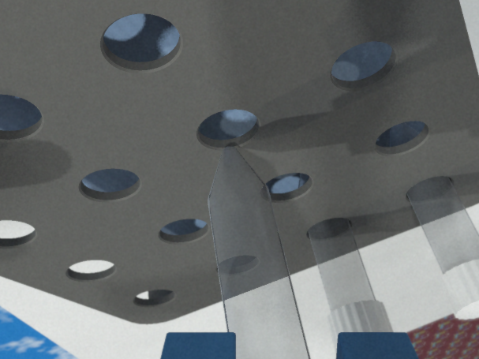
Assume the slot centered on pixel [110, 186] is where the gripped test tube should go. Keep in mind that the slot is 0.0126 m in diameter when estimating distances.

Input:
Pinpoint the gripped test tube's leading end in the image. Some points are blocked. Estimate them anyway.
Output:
(229, 150)

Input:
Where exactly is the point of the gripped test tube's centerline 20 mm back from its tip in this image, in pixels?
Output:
(247, 242)

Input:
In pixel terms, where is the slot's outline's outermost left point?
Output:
(80, 189)

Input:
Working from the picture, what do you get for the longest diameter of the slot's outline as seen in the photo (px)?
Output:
60

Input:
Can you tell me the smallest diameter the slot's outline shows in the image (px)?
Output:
32

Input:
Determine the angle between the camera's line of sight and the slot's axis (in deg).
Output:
57.9

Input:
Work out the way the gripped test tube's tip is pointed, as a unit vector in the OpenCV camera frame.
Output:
[-0.18, -0.69, 0.70]

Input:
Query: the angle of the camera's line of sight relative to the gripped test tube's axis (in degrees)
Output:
55.7

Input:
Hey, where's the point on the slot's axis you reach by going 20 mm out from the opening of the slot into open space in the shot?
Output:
(109, 278)

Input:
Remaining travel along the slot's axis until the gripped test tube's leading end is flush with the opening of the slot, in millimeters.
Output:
1.8 mm

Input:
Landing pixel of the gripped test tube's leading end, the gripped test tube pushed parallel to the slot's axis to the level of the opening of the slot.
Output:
(227, 143)

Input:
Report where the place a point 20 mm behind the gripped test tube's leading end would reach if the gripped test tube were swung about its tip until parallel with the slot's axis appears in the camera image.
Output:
(246, 242)

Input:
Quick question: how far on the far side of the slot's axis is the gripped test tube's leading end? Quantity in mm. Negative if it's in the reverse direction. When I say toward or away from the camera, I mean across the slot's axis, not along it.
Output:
-11.0
